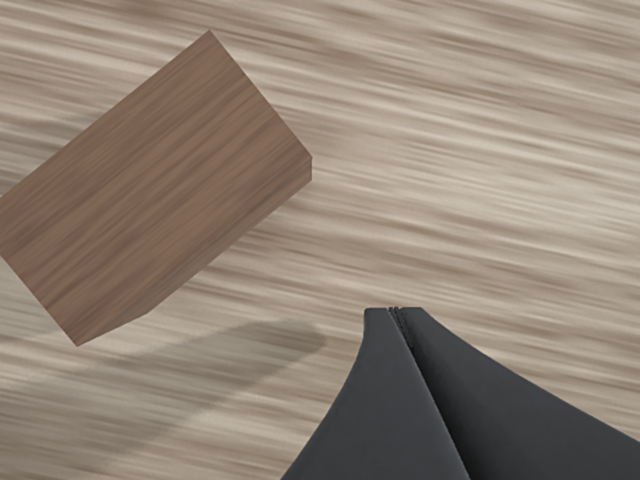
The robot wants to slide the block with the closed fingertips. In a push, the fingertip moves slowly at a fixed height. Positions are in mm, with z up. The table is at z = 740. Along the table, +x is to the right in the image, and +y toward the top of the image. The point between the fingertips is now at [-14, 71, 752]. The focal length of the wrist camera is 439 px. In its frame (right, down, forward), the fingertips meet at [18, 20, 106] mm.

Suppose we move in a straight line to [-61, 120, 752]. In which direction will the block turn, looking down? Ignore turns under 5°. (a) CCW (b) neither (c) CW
a
